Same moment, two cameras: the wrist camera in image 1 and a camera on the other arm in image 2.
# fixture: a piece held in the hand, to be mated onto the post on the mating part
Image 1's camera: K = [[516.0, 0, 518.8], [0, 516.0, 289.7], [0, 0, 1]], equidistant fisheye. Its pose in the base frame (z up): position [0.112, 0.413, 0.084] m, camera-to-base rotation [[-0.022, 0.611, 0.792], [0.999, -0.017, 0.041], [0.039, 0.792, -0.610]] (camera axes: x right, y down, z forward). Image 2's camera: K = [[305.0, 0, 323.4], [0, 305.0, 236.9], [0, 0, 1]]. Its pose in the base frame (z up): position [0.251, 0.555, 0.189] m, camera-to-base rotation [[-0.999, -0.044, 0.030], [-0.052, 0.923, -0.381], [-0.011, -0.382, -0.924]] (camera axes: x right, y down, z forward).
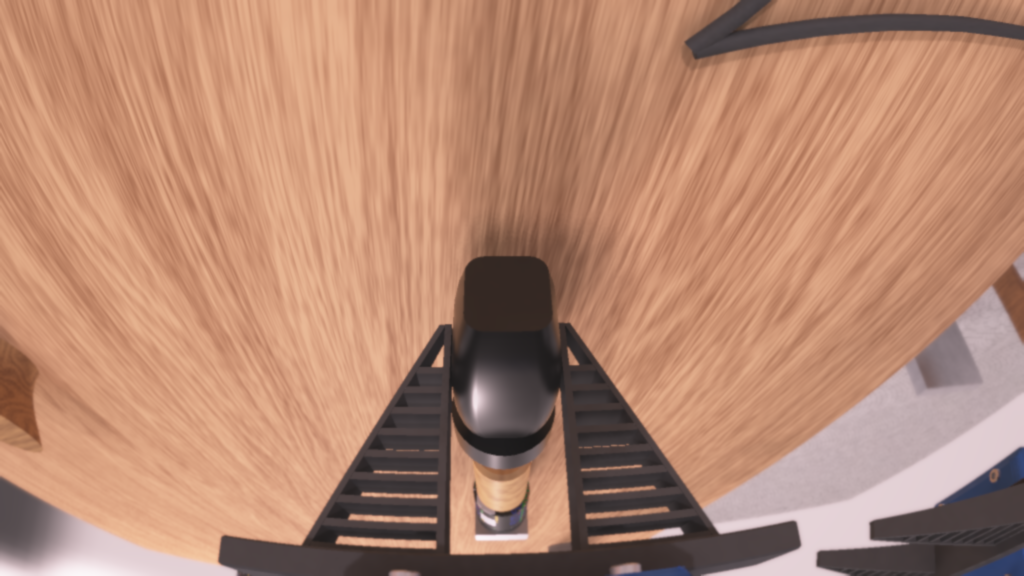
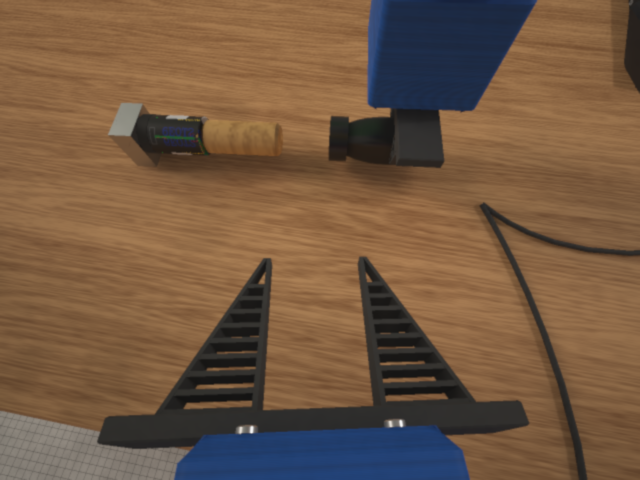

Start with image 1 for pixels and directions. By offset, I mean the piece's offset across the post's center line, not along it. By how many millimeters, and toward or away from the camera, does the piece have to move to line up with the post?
3 mm away from the camera.

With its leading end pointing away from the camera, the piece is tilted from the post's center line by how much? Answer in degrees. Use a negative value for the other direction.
0
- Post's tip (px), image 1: (502, 451)
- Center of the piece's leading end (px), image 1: (503, 423)
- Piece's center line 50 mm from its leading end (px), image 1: (506, 334)
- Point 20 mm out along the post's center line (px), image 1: (502, 430)
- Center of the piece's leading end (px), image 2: (329, 138)
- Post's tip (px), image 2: (280, 139)
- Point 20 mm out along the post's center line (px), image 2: (309, 141)
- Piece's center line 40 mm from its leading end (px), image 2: (388, 141)
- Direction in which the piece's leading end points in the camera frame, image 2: [-1.00, -0.06, 0.04]
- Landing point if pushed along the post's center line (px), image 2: (279, 136)
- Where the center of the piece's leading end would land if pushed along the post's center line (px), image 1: (502, 460)

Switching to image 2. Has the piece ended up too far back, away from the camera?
No

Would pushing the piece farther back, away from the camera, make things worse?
No
